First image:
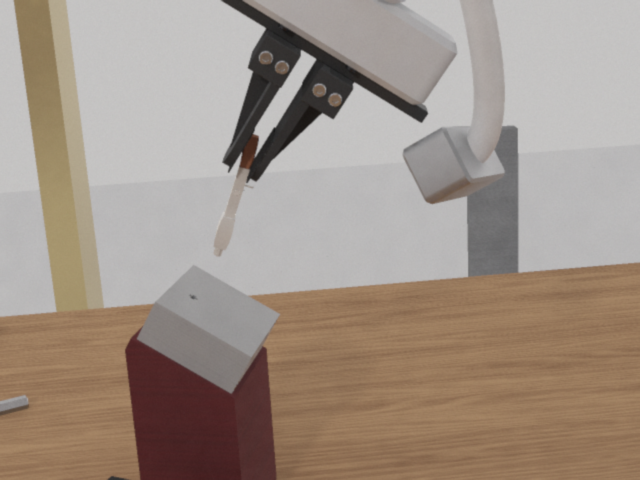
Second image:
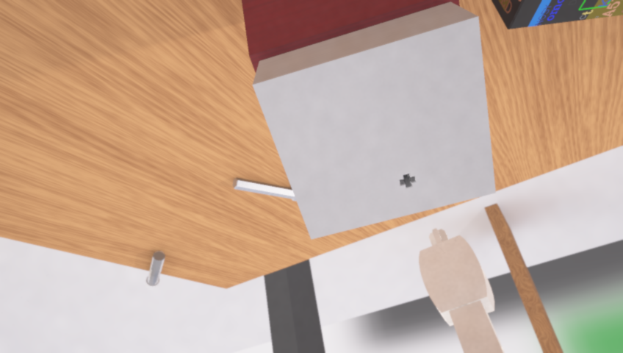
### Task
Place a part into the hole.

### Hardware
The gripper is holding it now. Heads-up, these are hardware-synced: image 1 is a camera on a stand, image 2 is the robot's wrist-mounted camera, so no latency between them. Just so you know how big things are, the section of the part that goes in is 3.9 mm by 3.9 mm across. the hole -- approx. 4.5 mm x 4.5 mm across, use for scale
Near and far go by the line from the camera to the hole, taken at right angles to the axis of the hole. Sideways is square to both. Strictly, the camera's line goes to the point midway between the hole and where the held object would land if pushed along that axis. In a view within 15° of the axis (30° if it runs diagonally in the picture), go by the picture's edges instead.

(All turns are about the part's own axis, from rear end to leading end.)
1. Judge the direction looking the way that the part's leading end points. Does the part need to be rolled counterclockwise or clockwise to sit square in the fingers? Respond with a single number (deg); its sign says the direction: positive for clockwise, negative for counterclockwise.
0
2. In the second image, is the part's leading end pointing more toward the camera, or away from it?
away
